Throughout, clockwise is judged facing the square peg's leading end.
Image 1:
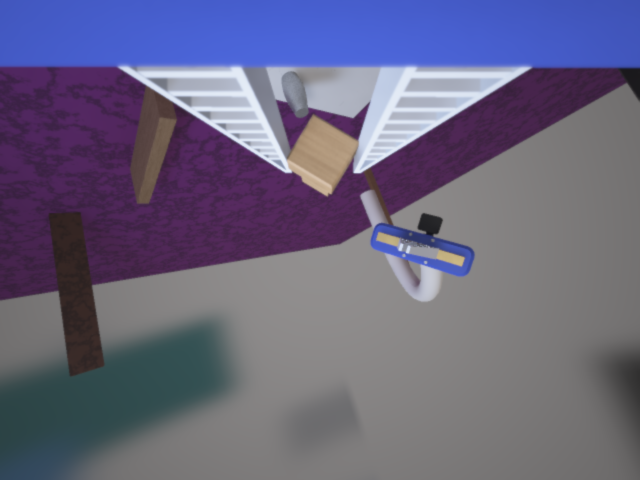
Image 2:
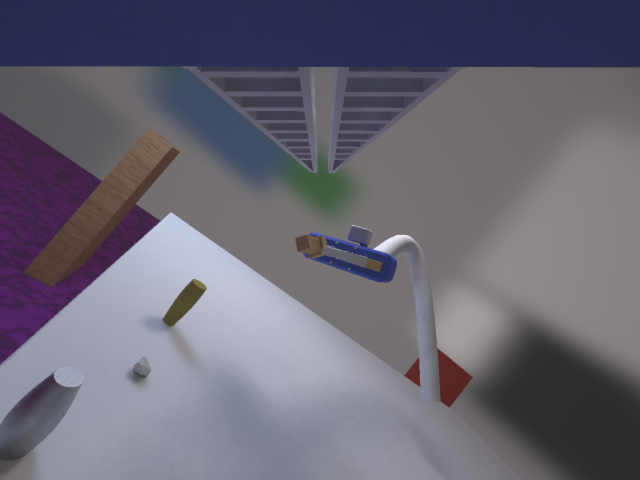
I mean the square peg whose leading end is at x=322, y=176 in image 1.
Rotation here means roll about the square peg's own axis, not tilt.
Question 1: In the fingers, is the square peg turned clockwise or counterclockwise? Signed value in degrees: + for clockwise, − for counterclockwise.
-31
